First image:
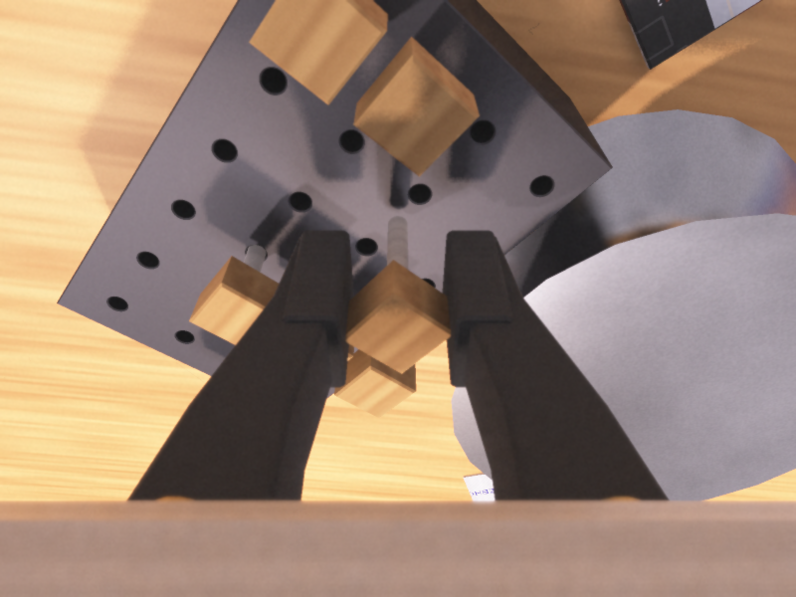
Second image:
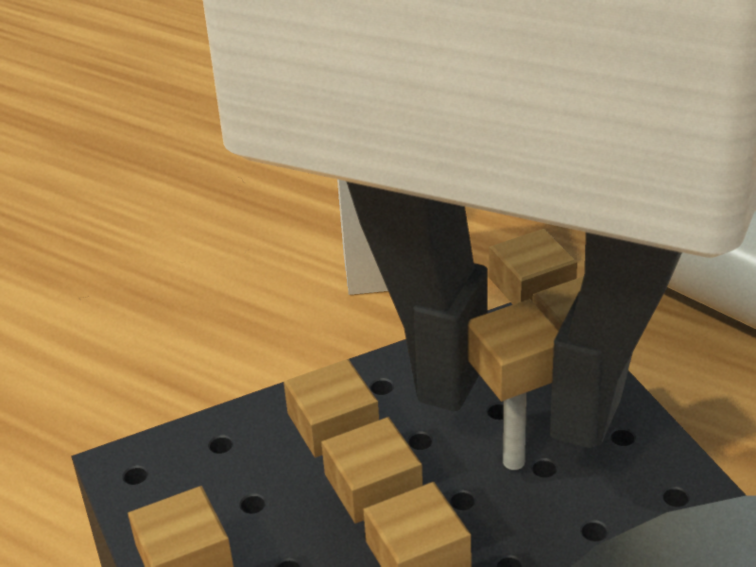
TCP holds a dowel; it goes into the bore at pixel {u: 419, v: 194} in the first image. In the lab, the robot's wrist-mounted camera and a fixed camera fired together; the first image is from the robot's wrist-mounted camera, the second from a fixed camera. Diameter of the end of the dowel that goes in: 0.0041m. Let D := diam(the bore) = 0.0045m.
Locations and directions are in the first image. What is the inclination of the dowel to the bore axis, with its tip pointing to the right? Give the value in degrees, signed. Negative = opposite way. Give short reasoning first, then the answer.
Tip at x=397, y=224
30 mm back along its center line: x=397, y=324
If it were straight, that would be at x=397, y=324
The difference has a component of 0.0 px to the right
At about 5.98 px/mm, that's 0.0 / 5.98 = 0.0 mm
Its tail end leans asin(0.0 / 30) = 0° that way
Final answer: 0

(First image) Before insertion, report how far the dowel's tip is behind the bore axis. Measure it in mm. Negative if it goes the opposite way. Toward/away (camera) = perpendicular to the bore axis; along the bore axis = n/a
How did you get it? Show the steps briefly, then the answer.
The first image: tip at x=397, y=224, bore at x=419, y=194
The second image: tip at x=513, y=461, bore at x=544, y=467
Let g be the gap along the axis, d the offset away from the first image's camera, and s the offset to the right in the first image
s ≈ -4.8 mm
In the first image it looks 5.8 mm out along the axis: 0.51 g + 0.86 d + 0.03 s = 5.8
In the second image it looks 0.8 mm out along the axis: 0.69 g - 0.7 d - 0.19 s = 0.8
Solving: g = 4.3 mm, d = 4.4 mm
Final answer: 4.4

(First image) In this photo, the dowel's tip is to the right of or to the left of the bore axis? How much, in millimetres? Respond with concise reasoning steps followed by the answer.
Tip at x=397, y=224, bore at x=419, y=194
Gap along the axis ≈ 4.3 mm
Pushed straight in, it lands at x=397, y=213
Its miss has a component of 22.7 px to the left
Scale that way ≈ 4.72 px/mm
Offset = 22.7 / 4.72 = 4.8 mm
Final answer: 4.8 mm left

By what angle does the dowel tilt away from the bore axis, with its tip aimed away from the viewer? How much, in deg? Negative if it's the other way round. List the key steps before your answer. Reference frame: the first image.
Tip at x=397, y=224
30 mm back along its center line: x=397, y=324
If it were straight, that would be at x=397, y=324
The difference has a component of 0.0 px toward the viewer
At about 4.29 px/mm, that's 0.0 / 4.29 = 0.0 mm
Its tail end leans asin(0.0 / 30) = 0° that way
Final answer: 0
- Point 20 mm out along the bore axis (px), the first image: x=423, y=251
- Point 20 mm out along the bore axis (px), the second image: x=547, y=392
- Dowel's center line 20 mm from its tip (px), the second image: x=515, y=384
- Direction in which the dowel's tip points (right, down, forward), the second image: [0.05, 0.78, 0.62]
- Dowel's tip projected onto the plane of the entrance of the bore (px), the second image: x=513, y=477
